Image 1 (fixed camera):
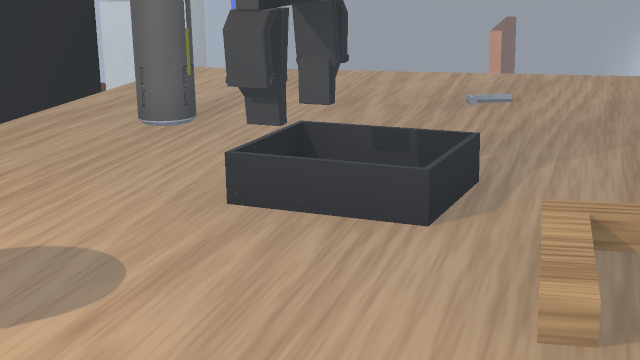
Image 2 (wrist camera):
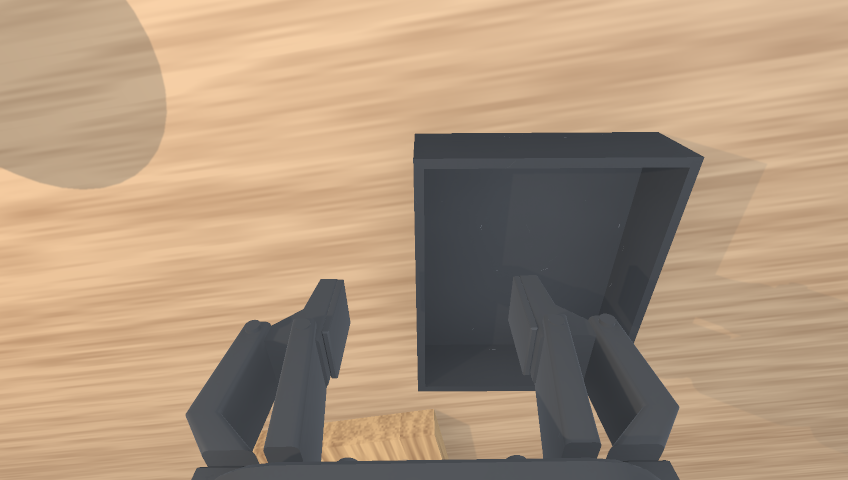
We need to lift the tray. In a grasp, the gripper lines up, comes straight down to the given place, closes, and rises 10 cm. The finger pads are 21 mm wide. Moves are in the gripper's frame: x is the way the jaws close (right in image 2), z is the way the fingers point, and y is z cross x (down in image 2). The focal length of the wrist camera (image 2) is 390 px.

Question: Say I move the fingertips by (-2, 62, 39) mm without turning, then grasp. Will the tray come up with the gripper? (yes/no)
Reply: yes

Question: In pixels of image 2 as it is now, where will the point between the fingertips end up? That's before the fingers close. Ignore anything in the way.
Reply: (426, 341)

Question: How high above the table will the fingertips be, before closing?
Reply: 21 mm

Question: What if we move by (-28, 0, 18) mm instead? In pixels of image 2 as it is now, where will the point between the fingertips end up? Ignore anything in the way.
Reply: (360, 274)

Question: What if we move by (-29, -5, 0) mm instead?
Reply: (351, 290)
